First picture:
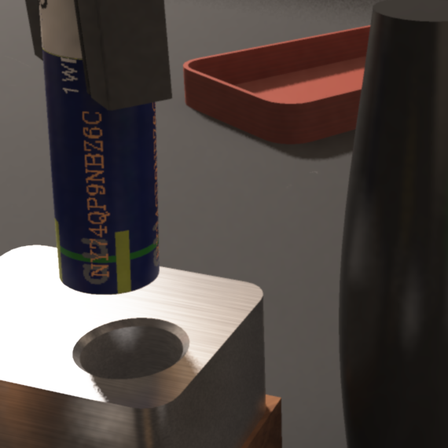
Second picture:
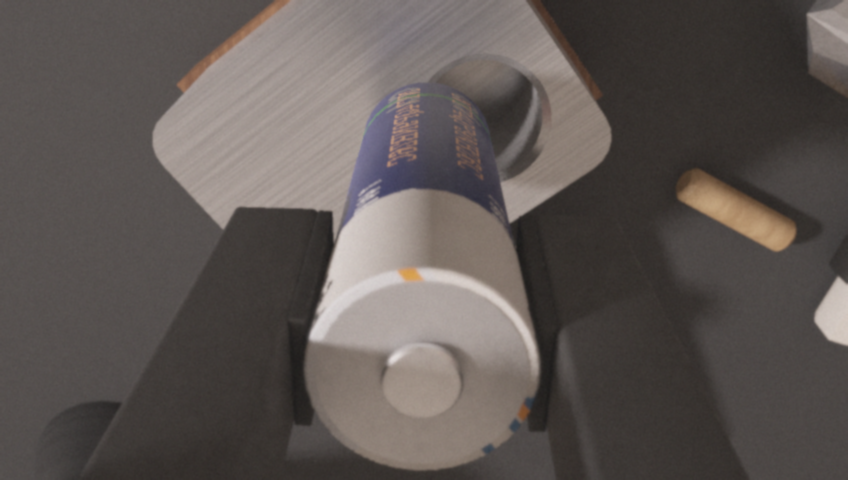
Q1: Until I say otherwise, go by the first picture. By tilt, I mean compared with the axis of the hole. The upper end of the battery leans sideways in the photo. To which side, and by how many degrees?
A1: Right, 3°

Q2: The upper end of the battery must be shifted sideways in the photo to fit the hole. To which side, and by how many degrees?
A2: Left, 3°

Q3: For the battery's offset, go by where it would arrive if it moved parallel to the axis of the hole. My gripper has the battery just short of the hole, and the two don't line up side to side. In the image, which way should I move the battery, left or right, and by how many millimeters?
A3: Right, 3.0 mm

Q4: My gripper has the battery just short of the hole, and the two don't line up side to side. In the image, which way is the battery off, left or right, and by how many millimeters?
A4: Left, 3.0 mm

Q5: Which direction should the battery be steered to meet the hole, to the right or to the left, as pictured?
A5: It should be steered to the right.

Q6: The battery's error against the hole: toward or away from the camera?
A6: Away

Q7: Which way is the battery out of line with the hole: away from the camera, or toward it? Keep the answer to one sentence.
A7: It is out of line away from the camera.

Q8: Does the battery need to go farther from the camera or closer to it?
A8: Closer to the camera, by 9.5 mm.
